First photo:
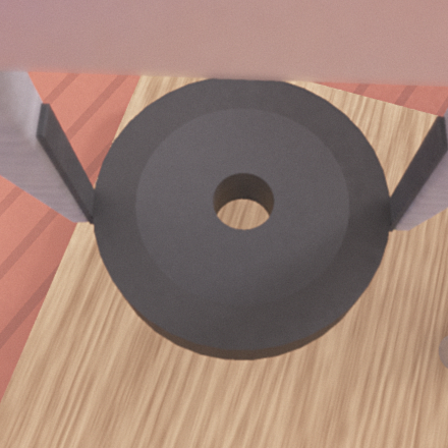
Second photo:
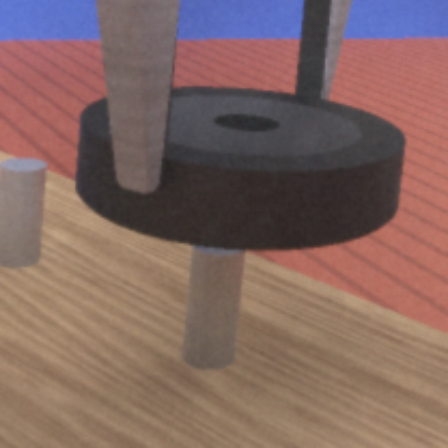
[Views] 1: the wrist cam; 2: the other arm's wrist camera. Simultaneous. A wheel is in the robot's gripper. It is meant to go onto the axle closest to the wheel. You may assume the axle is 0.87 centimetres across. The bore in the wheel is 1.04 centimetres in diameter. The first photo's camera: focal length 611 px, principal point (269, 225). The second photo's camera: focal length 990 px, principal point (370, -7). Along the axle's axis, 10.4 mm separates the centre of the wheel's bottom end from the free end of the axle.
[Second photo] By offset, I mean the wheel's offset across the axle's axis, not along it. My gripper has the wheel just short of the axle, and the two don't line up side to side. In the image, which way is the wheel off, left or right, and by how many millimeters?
Right, 2.6 mm
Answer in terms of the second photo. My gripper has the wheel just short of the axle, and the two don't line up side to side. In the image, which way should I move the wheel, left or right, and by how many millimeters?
Left, 2.6 mm
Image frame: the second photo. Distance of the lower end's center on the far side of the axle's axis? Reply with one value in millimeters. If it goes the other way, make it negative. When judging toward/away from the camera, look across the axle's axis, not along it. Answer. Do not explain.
-4.1
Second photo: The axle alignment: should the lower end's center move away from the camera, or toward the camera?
Away
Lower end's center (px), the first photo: (242, 224)
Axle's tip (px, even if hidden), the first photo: (229, 262)
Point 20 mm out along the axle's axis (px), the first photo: (228, 226)
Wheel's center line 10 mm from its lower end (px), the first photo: (243, 203)
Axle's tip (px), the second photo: (219, 245)
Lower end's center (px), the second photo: (240, 192)
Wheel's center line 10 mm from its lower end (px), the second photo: (245, 131)
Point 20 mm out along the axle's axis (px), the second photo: (230, 125)
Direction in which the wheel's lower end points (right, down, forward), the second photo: [-0.11, 0.99, 0.11]
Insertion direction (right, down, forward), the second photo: [-0.11, 0.99, 0.11]
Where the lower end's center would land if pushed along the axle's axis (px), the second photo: (234, 255)
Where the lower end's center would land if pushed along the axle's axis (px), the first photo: (242, 243)
